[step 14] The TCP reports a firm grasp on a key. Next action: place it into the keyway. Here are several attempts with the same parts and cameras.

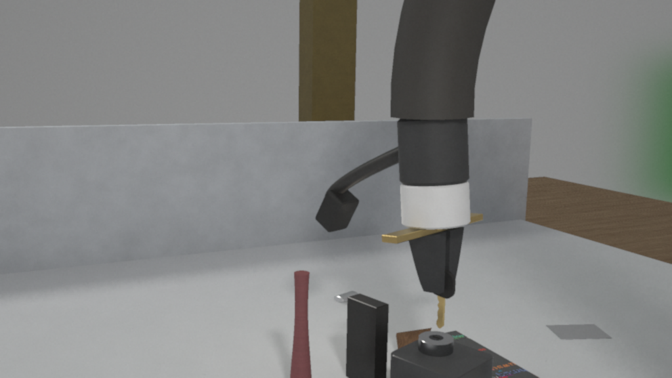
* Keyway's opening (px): [436, 337]
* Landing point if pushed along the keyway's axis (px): [439, 337]
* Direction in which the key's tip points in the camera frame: [0.02, 0.94, 0.34]

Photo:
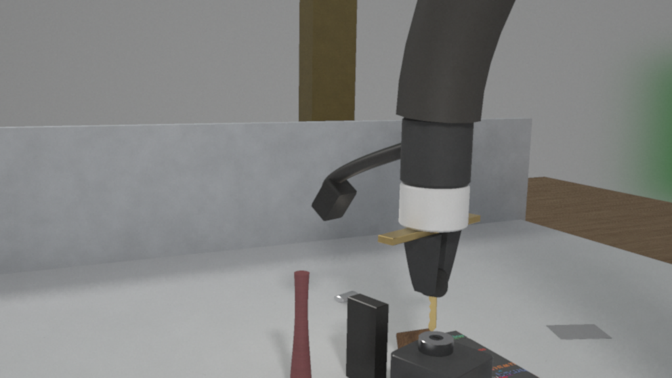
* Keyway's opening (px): [436, 337]
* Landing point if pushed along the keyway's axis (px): [431, 339]
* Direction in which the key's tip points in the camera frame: [0.01, 0.98, 0.20]

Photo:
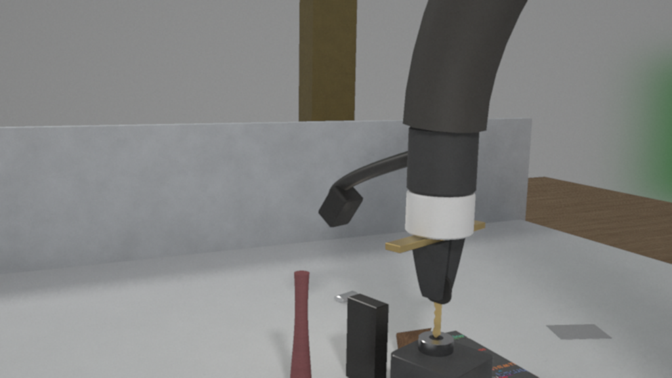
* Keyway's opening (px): [436, 337]
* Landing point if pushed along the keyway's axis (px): [436, 337]
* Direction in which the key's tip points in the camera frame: [-0.02, 0.98, 0.17]

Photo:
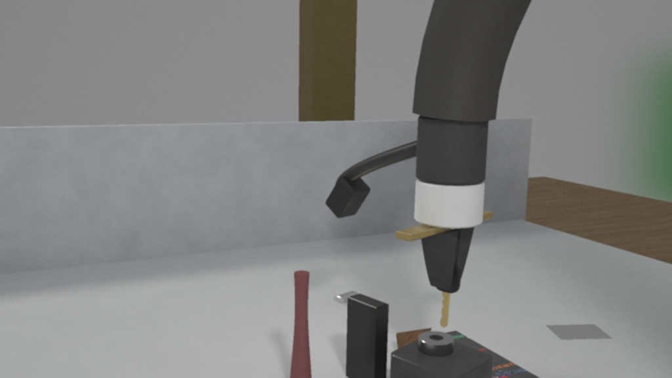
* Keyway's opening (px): [436, 337]
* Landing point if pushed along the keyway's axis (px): [442, 337]
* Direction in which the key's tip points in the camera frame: [-0.05, 0.99, 0.11]

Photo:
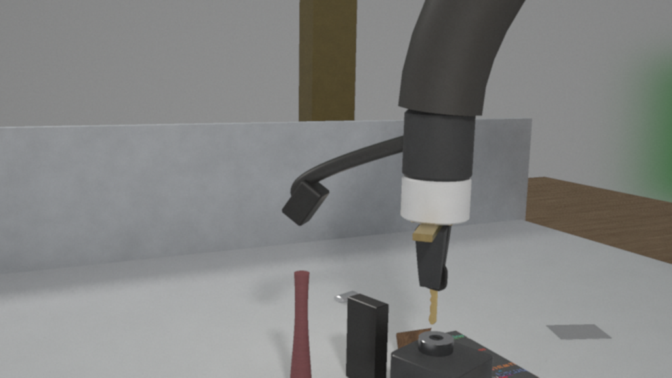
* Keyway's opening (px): [436, 337]
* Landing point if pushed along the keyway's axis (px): [431, 338]
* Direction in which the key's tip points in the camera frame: [-0.01, 0.98, 0.18]

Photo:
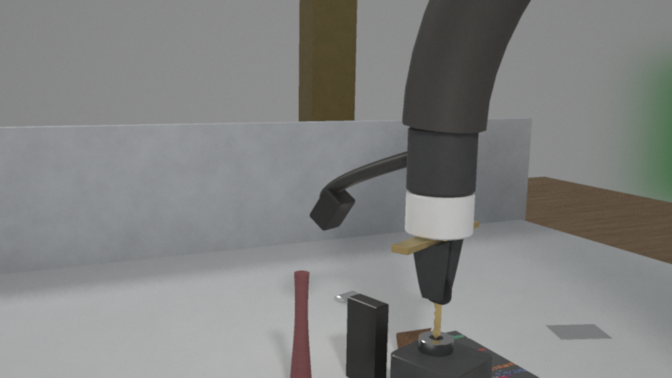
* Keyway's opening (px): [436, 337]
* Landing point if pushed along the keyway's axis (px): [436, 337]
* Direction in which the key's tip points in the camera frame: [-0.02, 0.98, 0.17]

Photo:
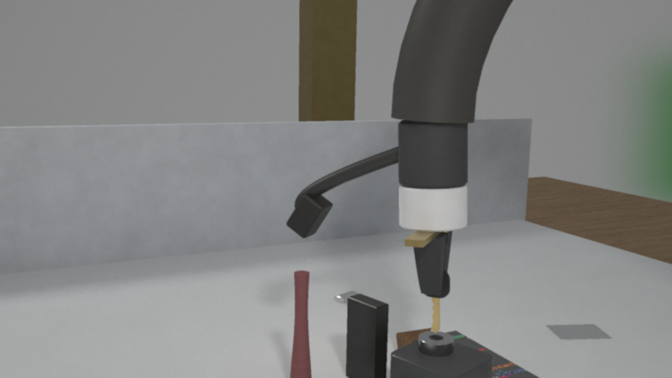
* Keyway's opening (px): [436, 337]
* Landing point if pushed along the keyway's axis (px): [435, 338]
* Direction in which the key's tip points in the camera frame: [0.02, 0.99, 0.12]

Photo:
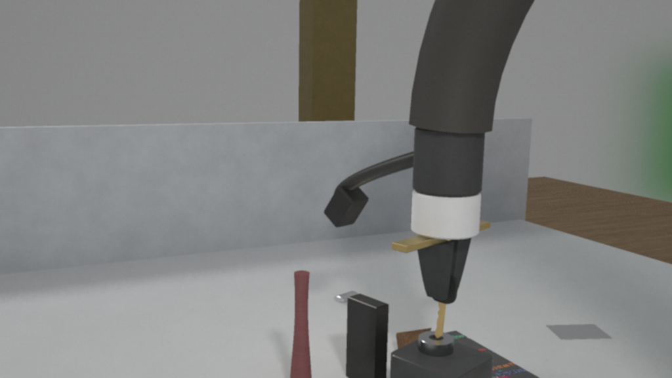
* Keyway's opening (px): [436, 337]
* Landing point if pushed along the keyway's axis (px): [438, 338]
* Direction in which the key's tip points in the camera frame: [-0.10, 0.99, 0.07]
